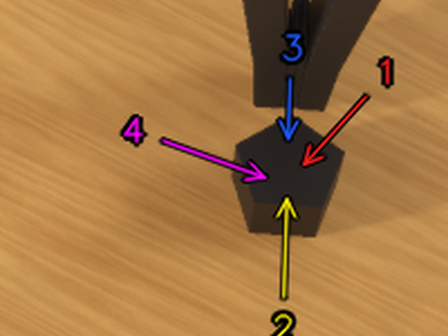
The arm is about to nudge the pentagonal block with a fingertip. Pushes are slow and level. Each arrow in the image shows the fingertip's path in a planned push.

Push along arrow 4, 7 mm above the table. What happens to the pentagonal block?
It slides along with almost no turn.

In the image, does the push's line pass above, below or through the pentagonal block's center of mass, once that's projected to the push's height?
Through it

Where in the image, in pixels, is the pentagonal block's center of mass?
[286, 179]

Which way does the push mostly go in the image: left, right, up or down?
right
